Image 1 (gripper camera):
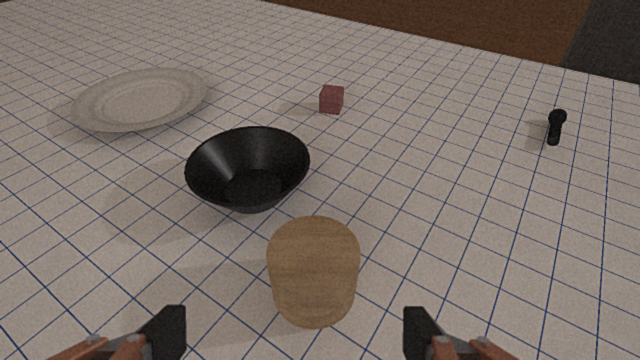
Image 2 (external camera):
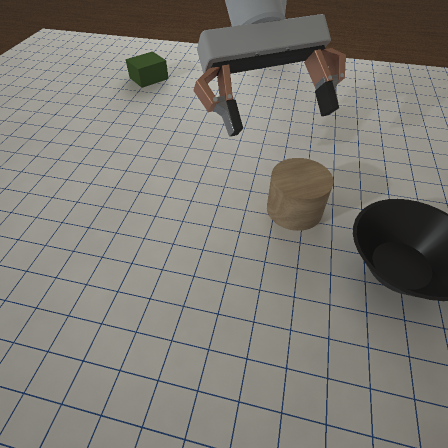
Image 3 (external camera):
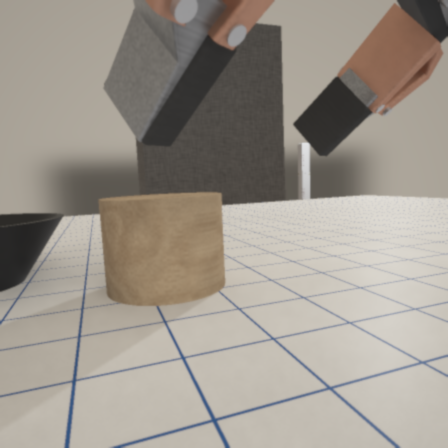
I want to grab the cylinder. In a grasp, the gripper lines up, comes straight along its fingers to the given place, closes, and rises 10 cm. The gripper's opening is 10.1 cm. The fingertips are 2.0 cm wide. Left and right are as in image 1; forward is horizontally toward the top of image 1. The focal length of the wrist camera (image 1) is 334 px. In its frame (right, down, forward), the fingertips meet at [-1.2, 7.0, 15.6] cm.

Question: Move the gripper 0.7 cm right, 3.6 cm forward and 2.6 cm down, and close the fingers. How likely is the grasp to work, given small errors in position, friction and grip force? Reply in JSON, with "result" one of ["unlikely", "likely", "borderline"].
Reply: {"result": "unlikely"}

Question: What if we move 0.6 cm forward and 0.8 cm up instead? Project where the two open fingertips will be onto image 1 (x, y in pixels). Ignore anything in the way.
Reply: [186, 307] and [403, 309]

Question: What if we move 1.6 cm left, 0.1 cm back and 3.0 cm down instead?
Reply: [170, 354] and [362, 355]

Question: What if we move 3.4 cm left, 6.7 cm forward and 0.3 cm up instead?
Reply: [161, 214] and [328, 214]

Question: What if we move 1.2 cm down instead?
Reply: [193, 338] and [398, 339]

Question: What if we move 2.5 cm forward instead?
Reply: [200, 279] and [393, 280]

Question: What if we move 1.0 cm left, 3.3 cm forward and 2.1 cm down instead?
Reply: [196, 285] and [369, 286]
